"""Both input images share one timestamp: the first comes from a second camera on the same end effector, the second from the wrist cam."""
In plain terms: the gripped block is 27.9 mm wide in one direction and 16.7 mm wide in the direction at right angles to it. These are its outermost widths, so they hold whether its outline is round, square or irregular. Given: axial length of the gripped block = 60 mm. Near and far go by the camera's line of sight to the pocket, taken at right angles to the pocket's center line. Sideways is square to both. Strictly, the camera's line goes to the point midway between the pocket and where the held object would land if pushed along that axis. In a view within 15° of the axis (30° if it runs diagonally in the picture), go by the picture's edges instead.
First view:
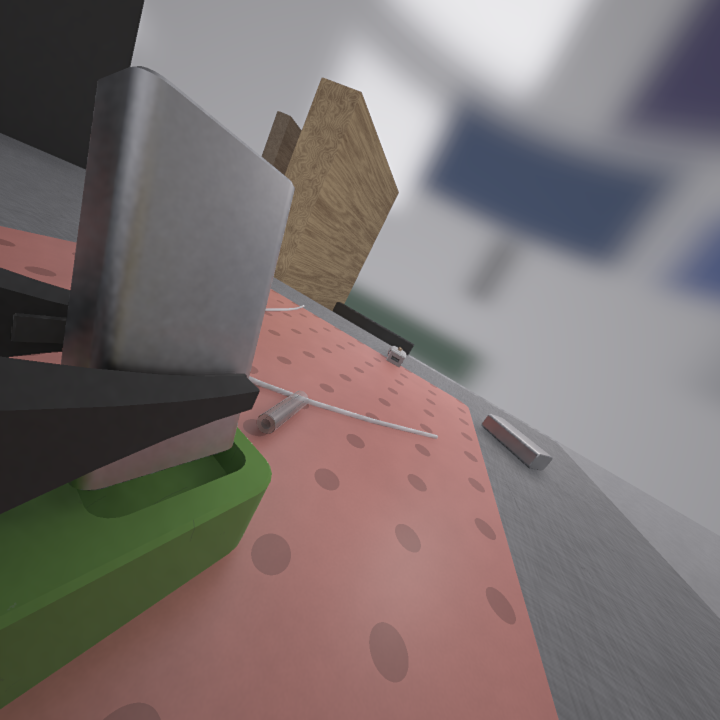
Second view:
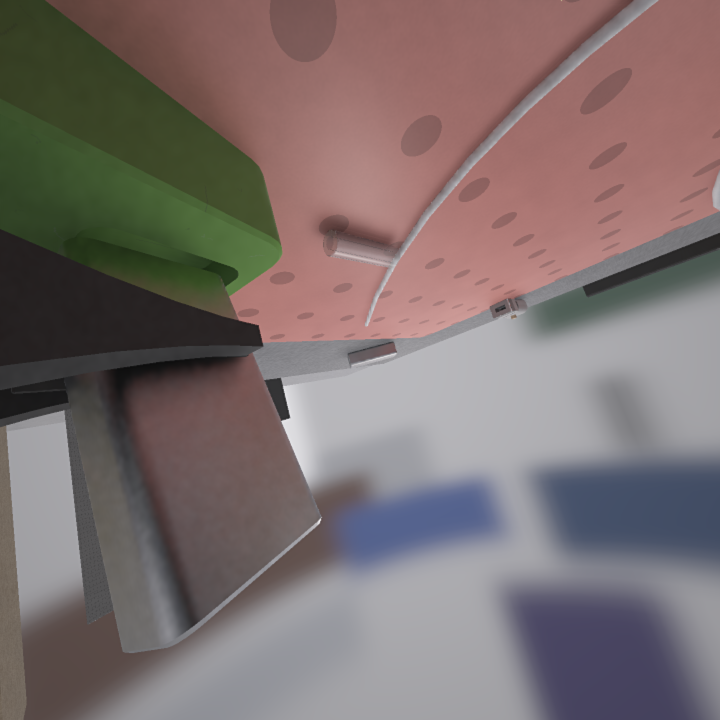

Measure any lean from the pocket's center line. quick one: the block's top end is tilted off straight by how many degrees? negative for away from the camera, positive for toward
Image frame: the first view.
-11°
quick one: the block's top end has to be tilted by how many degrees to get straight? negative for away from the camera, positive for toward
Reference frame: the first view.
+11°
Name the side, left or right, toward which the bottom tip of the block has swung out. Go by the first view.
right
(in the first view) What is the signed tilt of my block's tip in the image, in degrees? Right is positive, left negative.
7°
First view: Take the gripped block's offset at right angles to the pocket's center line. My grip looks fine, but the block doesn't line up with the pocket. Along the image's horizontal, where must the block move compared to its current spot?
To the right of it.
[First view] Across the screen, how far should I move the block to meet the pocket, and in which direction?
3.4 mm to the right
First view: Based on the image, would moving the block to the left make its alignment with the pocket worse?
Yes
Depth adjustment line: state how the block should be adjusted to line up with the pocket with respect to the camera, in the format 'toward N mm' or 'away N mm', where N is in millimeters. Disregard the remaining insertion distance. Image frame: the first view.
away 1.8 mm
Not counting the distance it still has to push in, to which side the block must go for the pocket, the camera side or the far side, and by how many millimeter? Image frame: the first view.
To the far side, 1.8 mm.
